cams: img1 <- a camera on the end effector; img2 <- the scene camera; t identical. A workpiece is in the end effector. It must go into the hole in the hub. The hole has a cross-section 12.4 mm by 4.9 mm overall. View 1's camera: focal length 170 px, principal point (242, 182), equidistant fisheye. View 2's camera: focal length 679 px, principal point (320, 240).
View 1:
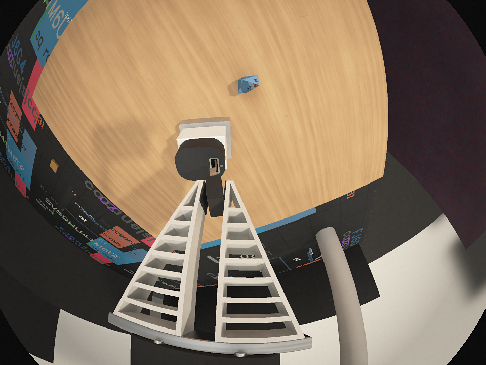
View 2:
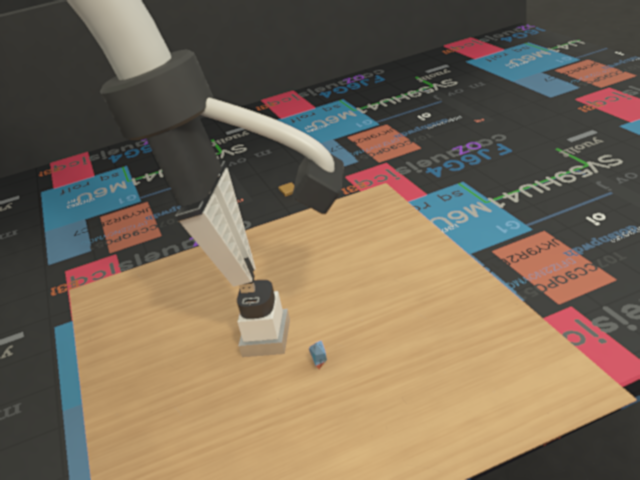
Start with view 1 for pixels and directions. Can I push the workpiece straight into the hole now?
No. Tilt the workpiece's rear end 7.3° to the left and 2.1° away from the viewer, pivoting on its leading end. Then slide it straight in.
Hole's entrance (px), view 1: (214, 166)
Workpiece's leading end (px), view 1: (213, 174)
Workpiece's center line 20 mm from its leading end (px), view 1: (215, 193)
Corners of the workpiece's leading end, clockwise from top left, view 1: (209, 167), (215, 167), (217, 180), (211, 181)
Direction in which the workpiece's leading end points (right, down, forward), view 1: [-0.19, -0.62, 0.76]
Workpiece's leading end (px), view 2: (248, 290)
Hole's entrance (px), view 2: (250, 300)
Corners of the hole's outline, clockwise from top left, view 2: (244, 299), (258, 298), (257, 301), (243, 302)
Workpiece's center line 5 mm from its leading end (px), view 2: (246, 286)
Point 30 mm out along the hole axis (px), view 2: (243, 272)
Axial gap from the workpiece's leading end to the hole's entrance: 11 mm
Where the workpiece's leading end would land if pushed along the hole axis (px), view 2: (251, 300)
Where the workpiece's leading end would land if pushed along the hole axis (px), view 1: (214, 165)
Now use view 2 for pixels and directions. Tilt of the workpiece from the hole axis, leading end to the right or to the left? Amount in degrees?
1.9° right
